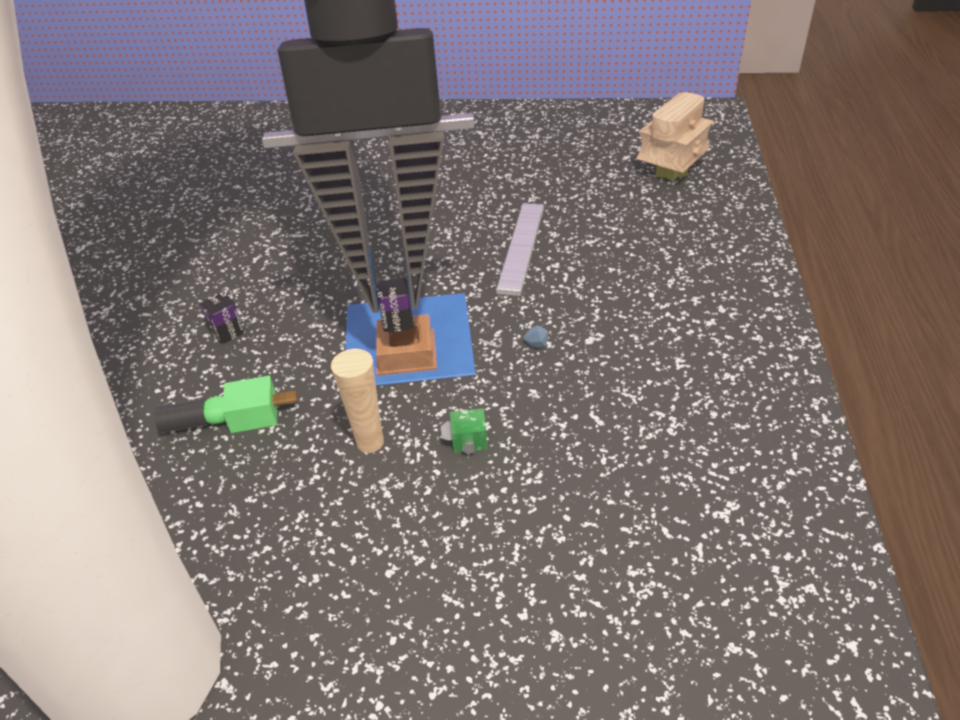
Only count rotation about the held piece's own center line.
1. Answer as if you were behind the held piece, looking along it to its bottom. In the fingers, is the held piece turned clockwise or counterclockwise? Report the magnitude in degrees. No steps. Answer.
2° counterclockwise
